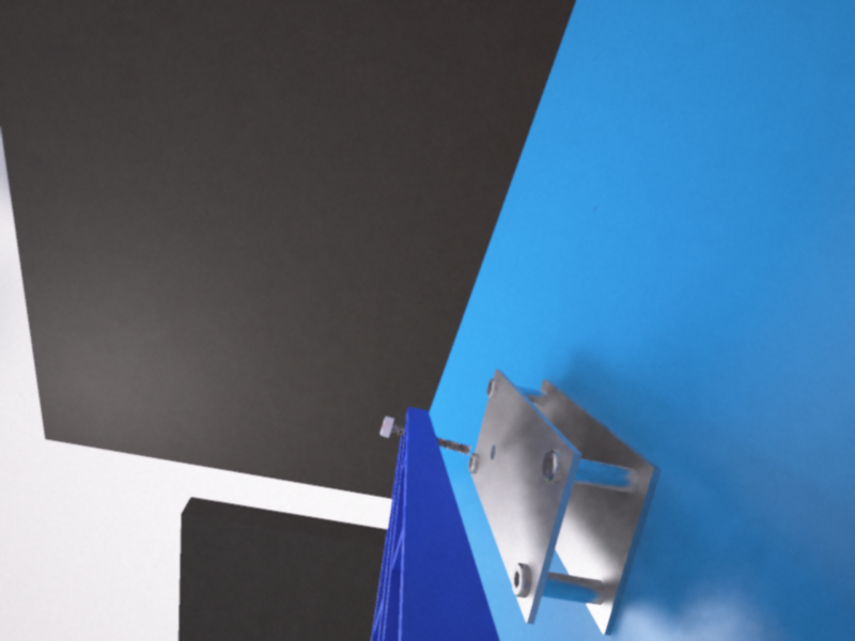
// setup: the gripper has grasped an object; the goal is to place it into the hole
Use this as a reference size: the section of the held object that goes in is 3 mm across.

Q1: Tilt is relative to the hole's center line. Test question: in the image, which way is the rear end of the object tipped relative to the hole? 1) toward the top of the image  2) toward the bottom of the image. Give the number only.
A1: 1
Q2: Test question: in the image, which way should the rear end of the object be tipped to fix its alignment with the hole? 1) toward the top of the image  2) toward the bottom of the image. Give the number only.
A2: 2
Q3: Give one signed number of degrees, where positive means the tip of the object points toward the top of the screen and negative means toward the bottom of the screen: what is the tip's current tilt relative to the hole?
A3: -5
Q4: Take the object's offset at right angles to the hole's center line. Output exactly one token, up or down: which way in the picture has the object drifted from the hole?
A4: down
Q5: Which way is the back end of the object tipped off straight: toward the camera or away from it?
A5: The back end is tipped away from the camera.
